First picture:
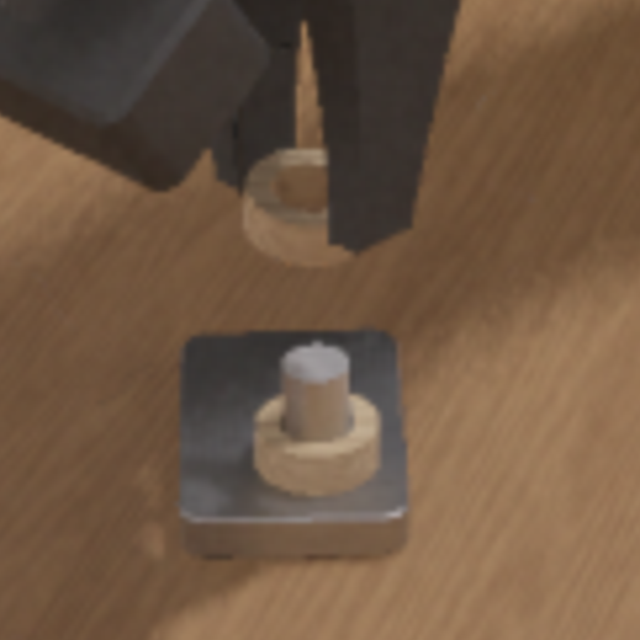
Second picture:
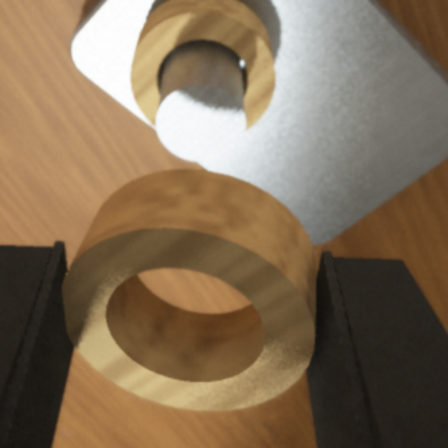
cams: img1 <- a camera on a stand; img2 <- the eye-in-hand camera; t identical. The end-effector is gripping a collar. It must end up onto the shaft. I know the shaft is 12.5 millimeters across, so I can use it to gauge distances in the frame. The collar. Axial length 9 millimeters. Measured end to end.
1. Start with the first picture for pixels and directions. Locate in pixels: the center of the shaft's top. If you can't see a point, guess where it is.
(316, 363)
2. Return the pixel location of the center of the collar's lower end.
(306, 227)
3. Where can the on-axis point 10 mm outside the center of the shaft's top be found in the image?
(315, 316)
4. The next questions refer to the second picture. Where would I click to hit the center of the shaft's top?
(201, 124)
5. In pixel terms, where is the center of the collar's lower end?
(200, 262)
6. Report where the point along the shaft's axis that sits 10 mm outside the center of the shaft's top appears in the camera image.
(199, 165)
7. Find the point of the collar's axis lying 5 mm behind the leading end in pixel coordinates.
(191, 298)
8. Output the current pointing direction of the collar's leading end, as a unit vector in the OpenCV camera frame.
[0.16, -0.54, 0.83]
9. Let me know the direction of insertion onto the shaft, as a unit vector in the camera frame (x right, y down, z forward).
[0.01, -0.56, 0.83]
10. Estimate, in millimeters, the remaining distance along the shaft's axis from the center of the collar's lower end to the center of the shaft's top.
28.9 mm
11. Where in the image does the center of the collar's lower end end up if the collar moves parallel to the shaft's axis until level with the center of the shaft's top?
(204, 116)
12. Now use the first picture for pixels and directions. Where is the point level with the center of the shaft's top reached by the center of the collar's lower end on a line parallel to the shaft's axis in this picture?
(309, 364)
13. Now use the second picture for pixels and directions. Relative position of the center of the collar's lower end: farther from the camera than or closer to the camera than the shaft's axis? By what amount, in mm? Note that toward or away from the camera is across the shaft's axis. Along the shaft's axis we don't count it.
1.3 mm closer
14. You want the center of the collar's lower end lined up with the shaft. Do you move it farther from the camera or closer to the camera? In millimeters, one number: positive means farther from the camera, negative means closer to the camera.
1.3
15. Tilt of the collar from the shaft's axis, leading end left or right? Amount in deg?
8.8° right
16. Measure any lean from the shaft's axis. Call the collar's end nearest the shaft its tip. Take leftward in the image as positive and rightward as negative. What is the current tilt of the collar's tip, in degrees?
-8.8°
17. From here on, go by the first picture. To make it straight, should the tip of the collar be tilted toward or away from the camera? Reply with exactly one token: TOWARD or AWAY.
TOWARD
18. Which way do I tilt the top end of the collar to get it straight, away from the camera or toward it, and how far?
Away from the camera, 7.1 degrees
